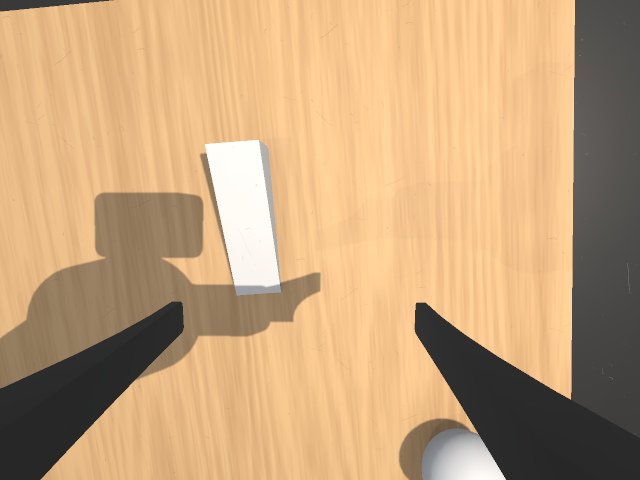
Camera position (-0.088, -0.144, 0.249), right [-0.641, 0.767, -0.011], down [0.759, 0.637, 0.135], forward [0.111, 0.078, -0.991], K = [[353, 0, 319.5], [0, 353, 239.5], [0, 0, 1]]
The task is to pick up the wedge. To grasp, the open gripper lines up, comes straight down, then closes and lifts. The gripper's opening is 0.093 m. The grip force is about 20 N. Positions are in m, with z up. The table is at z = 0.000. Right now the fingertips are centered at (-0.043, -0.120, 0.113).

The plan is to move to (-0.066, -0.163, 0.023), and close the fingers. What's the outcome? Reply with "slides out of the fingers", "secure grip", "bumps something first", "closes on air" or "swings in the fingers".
secure grip
